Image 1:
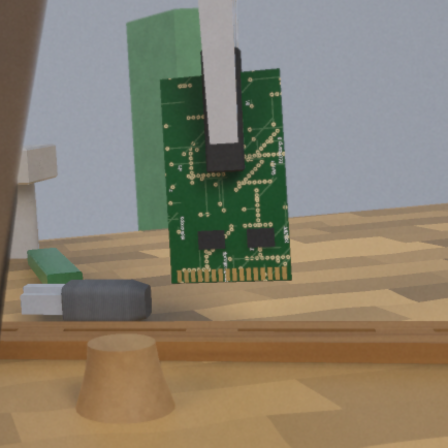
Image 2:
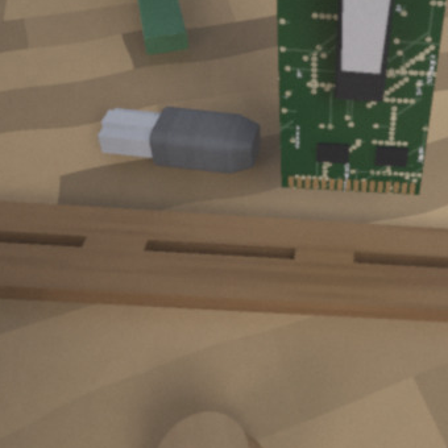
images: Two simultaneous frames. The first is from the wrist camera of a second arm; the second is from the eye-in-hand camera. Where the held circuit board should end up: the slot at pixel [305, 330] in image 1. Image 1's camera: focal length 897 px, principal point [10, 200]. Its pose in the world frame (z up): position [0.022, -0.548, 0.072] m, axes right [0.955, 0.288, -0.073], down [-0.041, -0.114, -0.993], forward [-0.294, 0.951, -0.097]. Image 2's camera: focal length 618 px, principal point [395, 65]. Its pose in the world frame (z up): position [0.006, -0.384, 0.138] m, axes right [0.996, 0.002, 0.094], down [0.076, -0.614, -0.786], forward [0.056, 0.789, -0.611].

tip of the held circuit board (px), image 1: [230, 281]
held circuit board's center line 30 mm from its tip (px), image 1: [224, 180]
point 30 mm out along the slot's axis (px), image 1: [300, 222]
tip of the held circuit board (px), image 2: [350, 189]
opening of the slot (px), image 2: [426, 261]
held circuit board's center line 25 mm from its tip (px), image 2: [355, 109]
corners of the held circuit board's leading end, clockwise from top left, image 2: [282, 183], [419, 191], [419, 195], [281, 188]
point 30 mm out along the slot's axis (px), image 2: [443, 180]
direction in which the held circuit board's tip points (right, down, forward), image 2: [-0.08, 0.84, 0.54]
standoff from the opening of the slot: 11.5 mm
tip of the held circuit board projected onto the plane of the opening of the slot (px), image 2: [348, 218]
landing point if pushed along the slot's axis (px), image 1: [232, 320]

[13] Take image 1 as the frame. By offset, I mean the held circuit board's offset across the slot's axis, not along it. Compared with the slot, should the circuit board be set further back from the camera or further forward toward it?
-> Further forward

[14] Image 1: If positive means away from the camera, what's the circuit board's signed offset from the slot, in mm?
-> +12.2 mm

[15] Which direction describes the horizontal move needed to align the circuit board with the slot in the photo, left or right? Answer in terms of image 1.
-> Right

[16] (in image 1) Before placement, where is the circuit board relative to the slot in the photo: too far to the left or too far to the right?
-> It's too far to the left.

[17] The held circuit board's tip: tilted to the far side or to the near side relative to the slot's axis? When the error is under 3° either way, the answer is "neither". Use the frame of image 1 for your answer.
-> near side

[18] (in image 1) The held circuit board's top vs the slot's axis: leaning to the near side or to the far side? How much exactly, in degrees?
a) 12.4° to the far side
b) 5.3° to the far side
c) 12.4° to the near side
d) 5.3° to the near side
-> b

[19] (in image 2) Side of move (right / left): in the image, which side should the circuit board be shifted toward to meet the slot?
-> Right

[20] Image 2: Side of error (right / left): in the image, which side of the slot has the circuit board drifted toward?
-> Left
